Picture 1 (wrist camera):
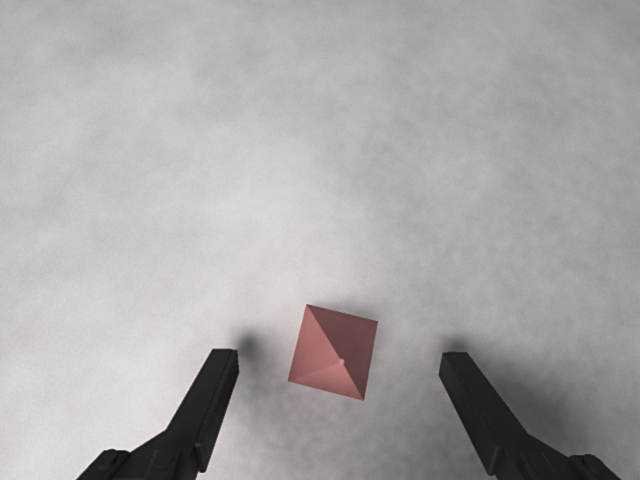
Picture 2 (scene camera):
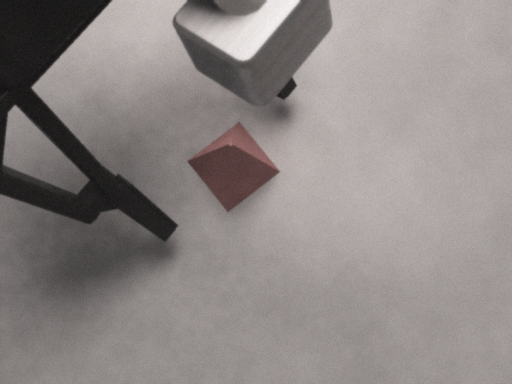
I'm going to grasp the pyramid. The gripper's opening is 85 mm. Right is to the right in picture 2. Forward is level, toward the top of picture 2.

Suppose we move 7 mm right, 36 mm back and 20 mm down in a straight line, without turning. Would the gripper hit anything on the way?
Yes
